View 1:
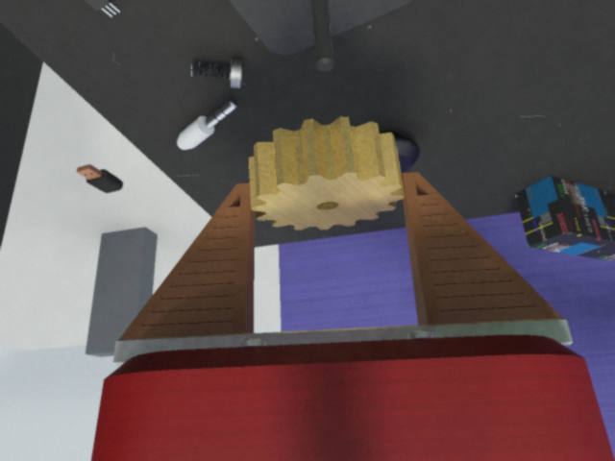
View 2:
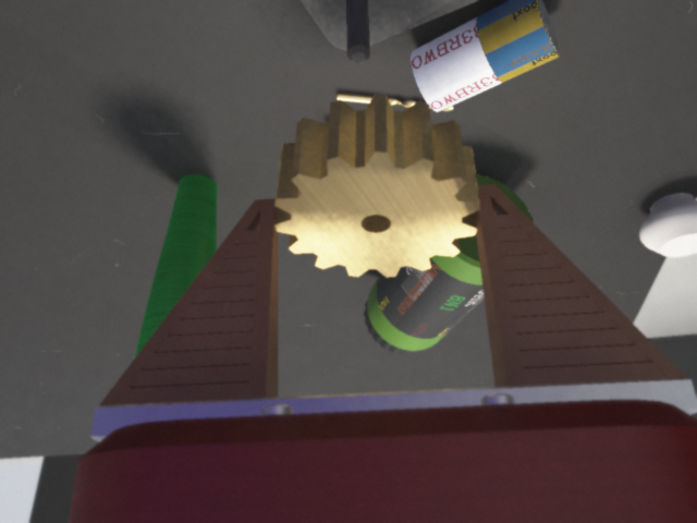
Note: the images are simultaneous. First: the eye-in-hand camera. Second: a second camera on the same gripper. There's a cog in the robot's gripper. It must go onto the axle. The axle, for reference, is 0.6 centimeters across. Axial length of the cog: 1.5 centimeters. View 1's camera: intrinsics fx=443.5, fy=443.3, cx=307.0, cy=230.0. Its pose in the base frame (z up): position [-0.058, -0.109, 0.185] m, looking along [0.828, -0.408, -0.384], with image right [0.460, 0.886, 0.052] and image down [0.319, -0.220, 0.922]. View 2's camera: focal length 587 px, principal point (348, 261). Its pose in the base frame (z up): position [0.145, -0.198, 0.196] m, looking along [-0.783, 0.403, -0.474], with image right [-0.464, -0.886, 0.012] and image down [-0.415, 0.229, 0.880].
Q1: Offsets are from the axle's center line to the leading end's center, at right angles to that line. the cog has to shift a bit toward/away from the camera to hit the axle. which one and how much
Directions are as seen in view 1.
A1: away, 1.0 mm
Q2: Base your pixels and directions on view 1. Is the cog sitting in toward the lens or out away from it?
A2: in
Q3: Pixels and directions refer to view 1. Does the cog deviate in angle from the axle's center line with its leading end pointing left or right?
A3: left
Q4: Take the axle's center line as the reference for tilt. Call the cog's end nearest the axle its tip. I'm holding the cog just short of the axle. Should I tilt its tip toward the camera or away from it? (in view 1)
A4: Away from the camera.
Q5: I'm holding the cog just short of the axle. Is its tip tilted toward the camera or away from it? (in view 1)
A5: Toward the camera.
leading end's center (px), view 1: (322, 157)
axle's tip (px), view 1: (325, 67)
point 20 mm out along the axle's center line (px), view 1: (329, 117)
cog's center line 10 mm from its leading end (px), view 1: (325, 188)
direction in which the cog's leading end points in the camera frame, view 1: [-0.09, -0.95, 0.31]
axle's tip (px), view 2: (358, 57)
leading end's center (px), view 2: (375, 169)
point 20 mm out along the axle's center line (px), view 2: (360, 117)
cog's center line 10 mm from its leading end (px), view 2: (375, 203)
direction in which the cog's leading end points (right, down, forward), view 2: [0.02, -0.84, 0.54]
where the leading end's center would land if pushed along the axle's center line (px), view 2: (371, 59)
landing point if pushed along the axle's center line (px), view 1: (315, 66)
